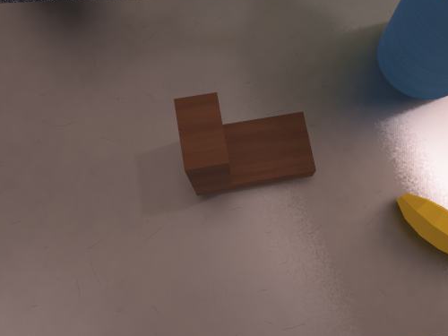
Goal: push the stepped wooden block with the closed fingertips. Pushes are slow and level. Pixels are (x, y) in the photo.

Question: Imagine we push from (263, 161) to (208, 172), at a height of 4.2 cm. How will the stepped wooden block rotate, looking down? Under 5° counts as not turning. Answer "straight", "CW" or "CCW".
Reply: CW
